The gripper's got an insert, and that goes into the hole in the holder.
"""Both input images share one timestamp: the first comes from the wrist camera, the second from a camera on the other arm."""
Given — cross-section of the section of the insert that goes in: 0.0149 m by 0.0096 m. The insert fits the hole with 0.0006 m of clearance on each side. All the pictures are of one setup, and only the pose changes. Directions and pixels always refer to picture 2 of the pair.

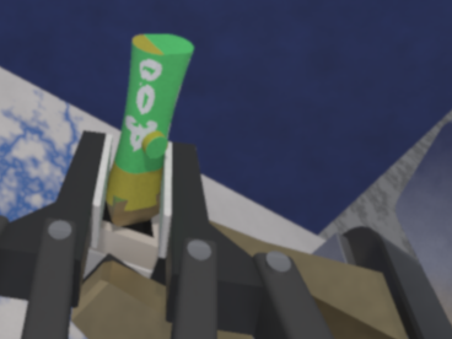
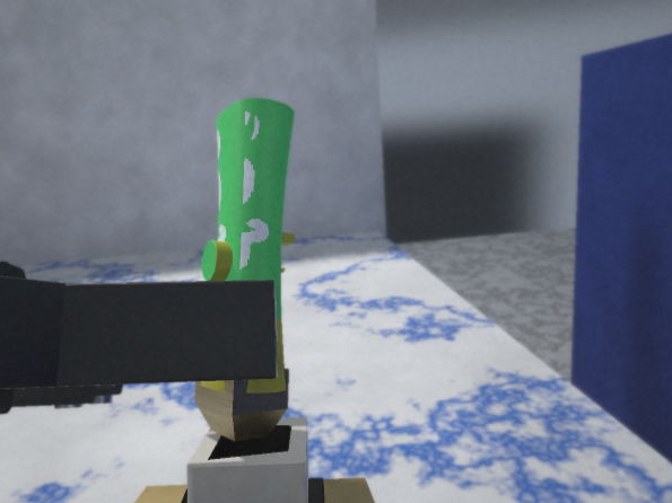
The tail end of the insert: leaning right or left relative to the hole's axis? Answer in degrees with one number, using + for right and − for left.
4
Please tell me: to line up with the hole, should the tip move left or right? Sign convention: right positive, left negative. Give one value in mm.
2
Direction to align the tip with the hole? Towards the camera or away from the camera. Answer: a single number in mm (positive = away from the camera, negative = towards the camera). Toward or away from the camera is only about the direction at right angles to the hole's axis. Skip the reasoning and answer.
0
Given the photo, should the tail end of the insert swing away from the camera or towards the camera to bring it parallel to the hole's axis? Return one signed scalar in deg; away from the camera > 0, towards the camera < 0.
-6
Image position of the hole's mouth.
[254, 438]
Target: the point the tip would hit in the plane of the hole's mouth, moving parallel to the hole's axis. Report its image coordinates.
[241, 440]

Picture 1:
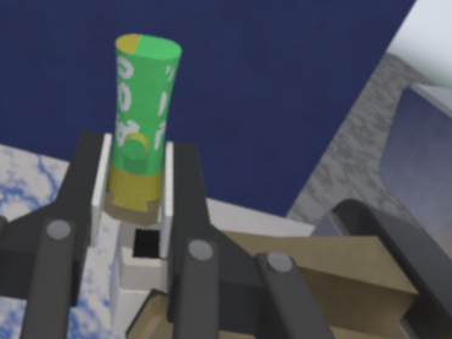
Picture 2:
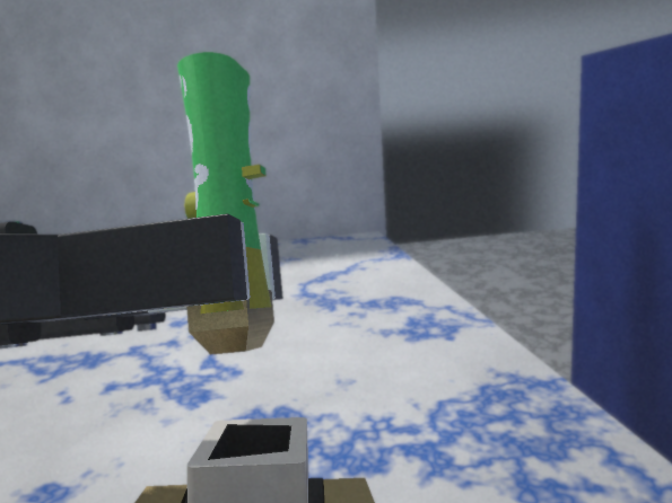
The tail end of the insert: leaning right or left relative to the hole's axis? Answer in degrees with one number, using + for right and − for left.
-3
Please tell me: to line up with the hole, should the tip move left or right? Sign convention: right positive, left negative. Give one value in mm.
2
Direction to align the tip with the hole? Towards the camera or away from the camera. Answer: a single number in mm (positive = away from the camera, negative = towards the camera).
-10
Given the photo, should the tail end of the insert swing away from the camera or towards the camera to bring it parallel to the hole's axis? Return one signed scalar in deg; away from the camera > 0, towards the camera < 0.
-4
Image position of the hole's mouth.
[254, 438]
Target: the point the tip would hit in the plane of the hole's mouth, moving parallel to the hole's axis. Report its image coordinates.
[240, 420]

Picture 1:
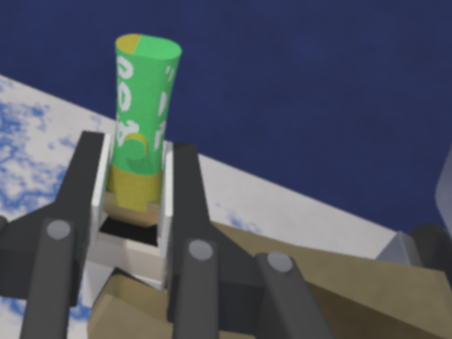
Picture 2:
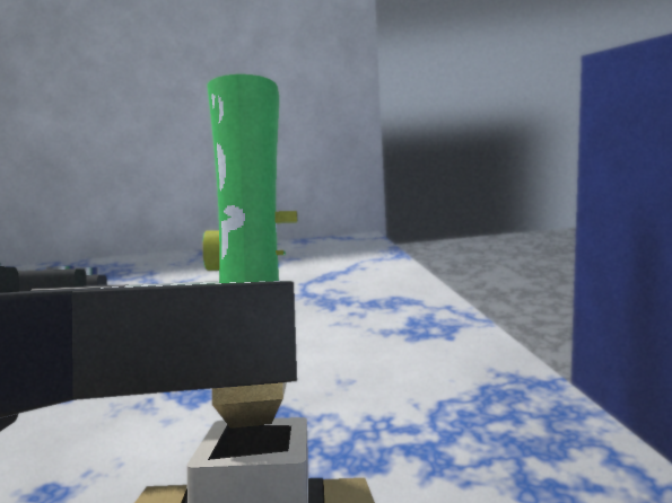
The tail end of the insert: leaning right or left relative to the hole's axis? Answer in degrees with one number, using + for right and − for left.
0
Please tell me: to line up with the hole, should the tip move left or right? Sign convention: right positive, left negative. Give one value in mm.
0
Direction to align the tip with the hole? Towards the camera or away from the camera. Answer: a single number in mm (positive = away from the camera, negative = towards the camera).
0
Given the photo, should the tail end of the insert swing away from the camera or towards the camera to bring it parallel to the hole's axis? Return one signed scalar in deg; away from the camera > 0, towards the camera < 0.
0
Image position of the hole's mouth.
[254, 438]
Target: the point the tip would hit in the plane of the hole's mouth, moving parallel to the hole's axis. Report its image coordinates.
[254, 438]

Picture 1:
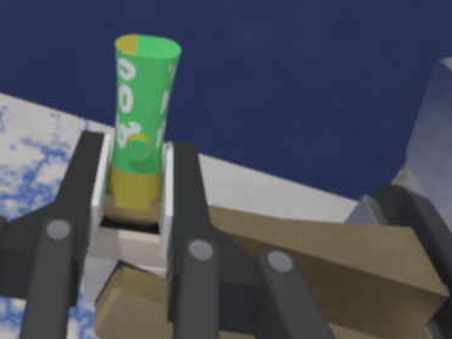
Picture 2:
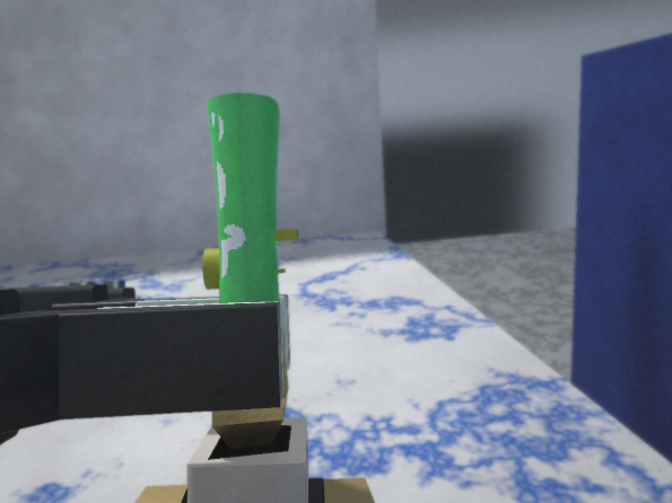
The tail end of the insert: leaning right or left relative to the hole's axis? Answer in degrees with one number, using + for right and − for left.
0
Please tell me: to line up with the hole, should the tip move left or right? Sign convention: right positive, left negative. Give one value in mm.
0
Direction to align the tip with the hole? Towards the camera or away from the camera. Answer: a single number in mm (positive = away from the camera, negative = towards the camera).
0
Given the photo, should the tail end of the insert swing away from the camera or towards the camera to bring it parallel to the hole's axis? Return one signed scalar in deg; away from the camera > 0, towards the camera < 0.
0
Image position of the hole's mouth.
[254, 438]
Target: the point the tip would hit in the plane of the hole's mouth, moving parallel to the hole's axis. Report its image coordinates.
[254, 438]
